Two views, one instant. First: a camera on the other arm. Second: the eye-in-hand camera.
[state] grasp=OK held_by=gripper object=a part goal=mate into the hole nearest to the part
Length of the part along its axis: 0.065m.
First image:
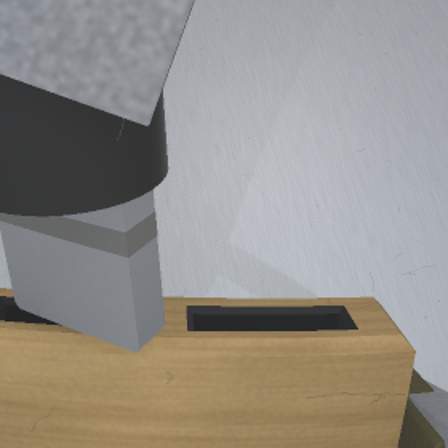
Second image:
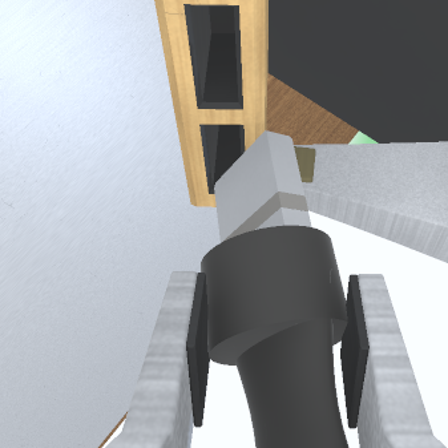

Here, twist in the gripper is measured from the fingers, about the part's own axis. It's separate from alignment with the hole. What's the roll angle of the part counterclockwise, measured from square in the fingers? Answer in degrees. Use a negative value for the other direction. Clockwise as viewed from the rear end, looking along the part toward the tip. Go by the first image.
-32
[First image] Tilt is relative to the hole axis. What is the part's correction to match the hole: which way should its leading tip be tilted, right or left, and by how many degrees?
Left, 7 degrees
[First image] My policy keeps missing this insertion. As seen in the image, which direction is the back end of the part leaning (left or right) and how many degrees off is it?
Left, 7 degrees
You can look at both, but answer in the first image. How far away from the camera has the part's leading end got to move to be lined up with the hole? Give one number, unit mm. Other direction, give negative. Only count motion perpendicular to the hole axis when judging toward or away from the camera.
6.2
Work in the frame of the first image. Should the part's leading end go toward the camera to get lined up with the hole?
No
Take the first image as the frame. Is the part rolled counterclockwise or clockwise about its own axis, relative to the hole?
Clockwise
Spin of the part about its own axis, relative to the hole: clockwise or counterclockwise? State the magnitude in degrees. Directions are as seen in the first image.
Clockwise, 32°
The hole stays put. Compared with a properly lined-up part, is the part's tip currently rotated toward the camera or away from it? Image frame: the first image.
The tip is rotated 9° away from the camera.
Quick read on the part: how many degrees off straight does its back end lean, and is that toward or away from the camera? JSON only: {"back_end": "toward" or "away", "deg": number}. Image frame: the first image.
{"back_end": "toward", "deg": 9}
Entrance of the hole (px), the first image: (72, 312)
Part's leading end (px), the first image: (87, 319)
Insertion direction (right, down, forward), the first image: [-0.04, 0.99, 0.14]
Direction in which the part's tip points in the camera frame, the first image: [0.05, 0.95, 0.31]
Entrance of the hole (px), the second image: (224, 161)
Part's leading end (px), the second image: (250, 160)
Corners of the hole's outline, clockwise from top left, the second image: (204, 127), (239, 127), (242, 192), (212, 191)
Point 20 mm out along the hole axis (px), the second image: (218, 242)
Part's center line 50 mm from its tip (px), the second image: (293, 416)
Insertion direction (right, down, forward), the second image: [0.01, -0.76, 0.65]
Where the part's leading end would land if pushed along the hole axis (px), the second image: (251, 153)
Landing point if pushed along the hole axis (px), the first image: (87, 330)
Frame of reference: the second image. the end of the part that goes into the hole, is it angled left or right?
left
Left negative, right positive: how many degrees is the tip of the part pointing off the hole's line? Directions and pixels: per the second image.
-10°
